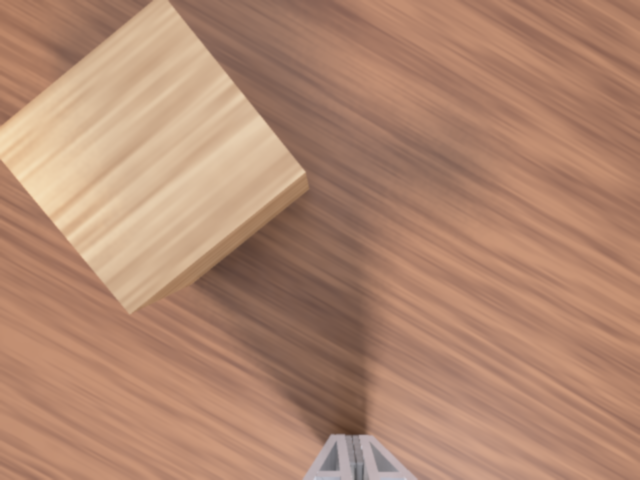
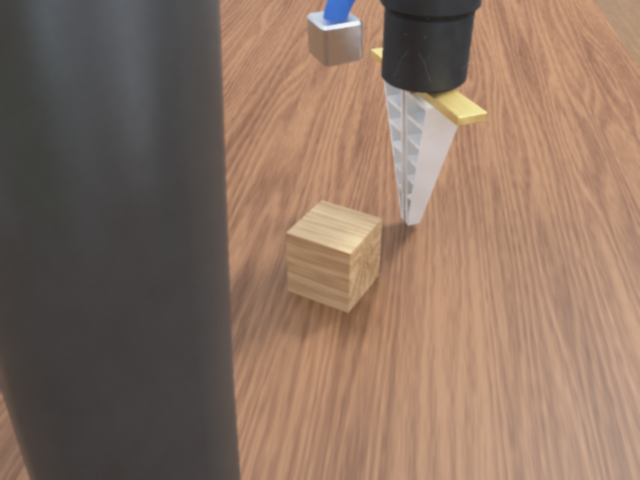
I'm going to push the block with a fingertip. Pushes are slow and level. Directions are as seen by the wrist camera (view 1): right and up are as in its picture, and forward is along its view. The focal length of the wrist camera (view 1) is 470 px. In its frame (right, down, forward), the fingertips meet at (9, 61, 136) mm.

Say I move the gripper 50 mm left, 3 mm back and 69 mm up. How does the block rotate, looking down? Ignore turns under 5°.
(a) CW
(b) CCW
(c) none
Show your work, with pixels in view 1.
The push goes from (351, 450) to (176, 210).
In view 1, it goes mostly up.
The center of mass is at (179, 169). Projected to the push's height, it's at (199, 176).
The push's line passes left of the center of mass.
Pushing up, left of the center of mass, turns it clockwise.
Answer: a

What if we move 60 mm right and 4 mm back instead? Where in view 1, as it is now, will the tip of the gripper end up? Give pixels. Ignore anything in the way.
(564, 457)
